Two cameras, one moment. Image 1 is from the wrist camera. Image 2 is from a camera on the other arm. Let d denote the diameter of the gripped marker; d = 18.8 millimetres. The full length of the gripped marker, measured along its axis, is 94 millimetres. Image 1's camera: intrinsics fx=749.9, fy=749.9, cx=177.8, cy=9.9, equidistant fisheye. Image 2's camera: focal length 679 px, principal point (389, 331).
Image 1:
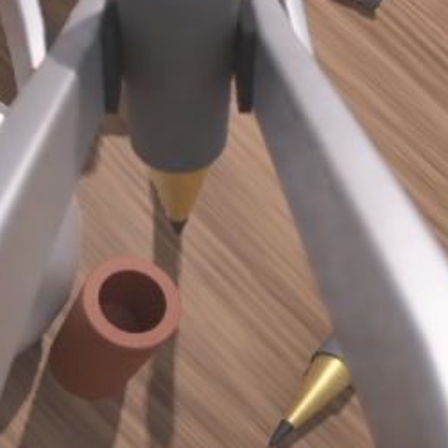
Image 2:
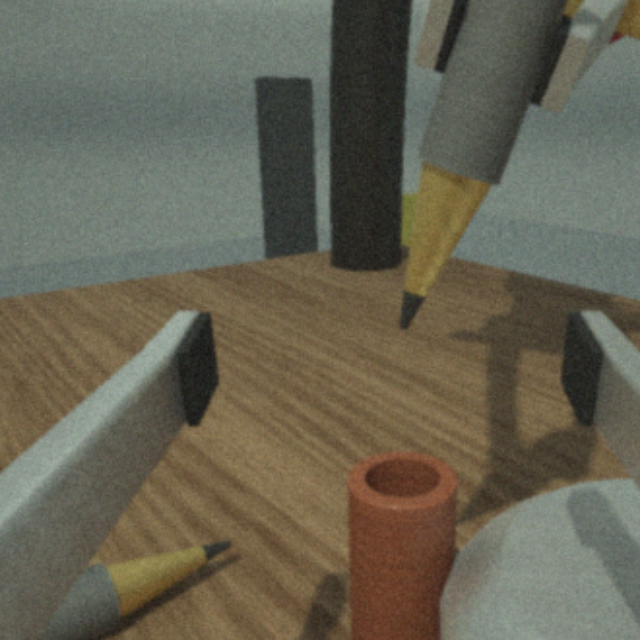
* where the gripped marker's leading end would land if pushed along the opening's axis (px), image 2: (402, 479)
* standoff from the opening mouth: 40 mm
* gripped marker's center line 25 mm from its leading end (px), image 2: (438, 228)
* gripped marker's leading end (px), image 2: (402, 328)
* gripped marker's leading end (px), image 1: (178, 231)
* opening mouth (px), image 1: (132, 301)

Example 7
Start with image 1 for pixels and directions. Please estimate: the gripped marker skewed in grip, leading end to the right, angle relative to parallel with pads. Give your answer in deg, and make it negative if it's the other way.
0
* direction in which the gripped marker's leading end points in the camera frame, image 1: [0.00, 0.72, 0.70]
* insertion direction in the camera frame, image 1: [-0.31, 0.68, 0.66]
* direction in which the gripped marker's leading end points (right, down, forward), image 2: [-0.31, 0.89, 0.34]

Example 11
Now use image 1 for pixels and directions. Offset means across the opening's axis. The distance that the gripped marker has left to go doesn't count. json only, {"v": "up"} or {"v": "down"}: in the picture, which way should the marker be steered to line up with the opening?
{"v": "down"}
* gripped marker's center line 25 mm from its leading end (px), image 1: (178, 171)
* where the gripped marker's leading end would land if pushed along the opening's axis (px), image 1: (132, 297)
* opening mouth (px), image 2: (402, 477)
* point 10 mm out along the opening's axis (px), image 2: (402, 441)
